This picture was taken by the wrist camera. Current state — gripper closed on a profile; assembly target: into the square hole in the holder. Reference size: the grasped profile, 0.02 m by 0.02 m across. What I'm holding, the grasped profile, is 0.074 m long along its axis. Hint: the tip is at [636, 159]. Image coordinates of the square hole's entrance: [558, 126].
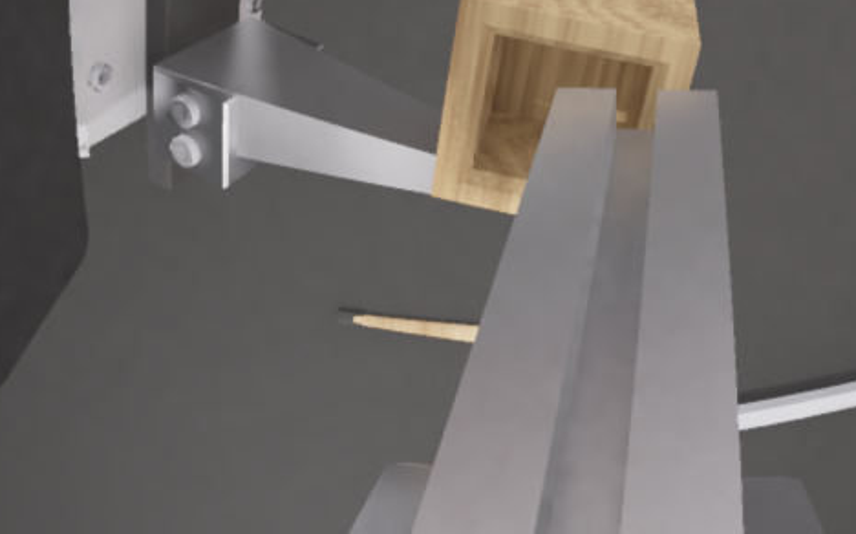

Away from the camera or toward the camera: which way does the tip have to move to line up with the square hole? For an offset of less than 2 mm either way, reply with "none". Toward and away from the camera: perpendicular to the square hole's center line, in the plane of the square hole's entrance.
none
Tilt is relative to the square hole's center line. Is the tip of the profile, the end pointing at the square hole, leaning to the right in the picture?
Yes
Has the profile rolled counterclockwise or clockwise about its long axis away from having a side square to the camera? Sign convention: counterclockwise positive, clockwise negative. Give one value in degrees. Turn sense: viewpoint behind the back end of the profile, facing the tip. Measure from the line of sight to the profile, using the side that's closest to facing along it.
5
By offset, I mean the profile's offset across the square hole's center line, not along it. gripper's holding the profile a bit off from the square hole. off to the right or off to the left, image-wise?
to the right
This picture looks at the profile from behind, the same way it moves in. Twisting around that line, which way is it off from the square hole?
Counterclockwise.
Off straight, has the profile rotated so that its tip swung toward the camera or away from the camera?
Away from the camera
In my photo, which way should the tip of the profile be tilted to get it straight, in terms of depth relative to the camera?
Toward the camera
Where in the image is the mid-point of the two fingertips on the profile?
[592, 496]
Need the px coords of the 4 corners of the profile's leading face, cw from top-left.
[557, 87], [717, 90], [711, 226], [562, 221]
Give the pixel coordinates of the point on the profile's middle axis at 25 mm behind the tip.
[624, 271]
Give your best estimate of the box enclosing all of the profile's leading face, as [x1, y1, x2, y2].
[557, 87, 717, 226]
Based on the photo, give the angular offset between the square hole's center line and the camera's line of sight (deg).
29
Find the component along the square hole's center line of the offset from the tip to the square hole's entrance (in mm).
5.7
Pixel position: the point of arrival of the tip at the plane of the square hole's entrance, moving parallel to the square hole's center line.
[637, 137]
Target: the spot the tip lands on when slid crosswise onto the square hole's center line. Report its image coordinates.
[554, 147]
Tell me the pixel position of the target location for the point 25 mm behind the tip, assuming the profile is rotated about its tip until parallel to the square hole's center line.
[634, 279]
